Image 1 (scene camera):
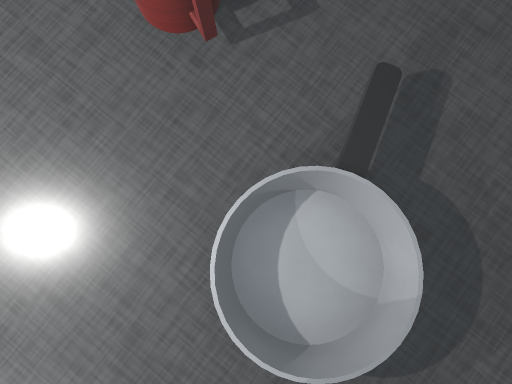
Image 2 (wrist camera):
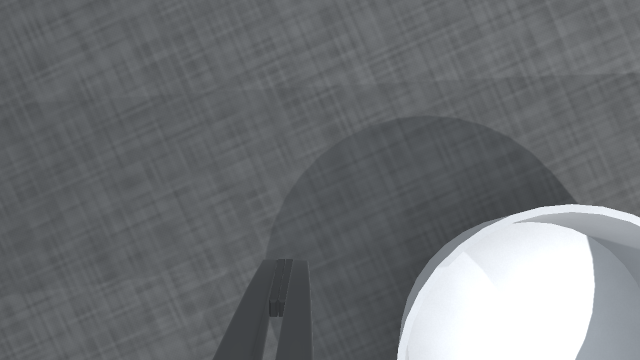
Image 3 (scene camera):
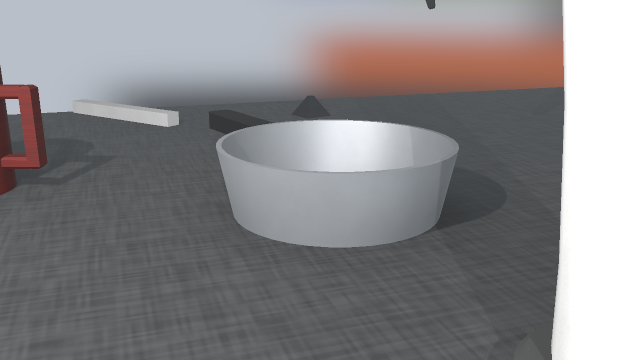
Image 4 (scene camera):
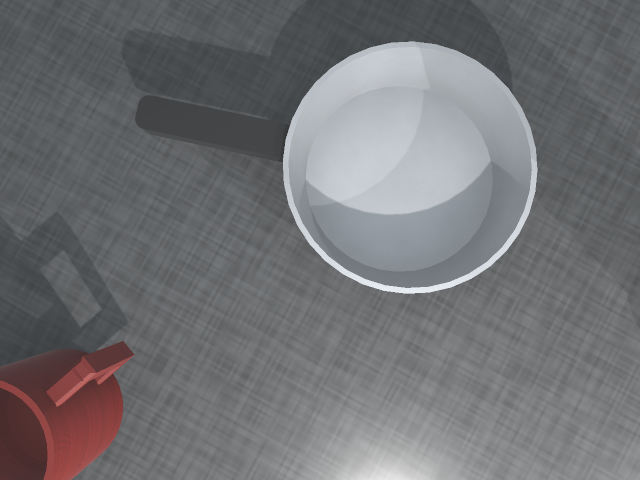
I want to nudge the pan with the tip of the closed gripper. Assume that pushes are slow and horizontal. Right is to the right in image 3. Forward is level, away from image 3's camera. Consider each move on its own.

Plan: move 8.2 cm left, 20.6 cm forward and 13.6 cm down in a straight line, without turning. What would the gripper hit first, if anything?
The table

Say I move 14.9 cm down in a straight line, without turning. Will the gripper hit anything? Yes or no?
Yes

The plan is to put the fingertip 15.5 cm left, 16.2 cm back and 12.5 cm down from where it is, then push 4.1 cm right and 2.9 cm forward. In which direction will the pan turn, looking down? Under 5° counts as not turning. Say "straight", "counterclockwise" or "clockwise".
straight

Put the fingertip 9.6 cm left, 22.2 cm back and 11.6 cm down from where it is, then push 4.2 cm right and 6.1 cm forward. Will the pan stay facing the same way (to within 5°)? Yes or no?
No

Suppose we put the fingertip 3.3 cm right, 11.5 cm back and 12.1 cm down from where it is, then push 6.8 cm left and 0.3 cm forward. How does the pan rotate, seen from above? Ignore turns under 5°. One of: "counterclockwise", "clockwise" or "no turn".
no turn

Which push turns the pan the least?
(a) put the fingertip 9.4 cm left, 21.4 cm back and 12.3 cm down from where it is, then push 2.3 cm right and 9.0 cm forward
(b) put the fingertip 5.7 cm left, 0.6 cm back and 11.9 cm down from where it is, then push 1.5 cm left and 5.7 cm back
(b)

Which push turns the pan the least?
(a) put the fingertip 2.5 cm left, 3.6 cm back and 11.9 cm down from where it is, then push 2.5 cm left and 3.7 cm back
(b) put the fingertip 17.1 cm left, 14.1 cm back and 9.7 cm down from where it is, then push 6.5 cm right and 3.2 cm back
(a)
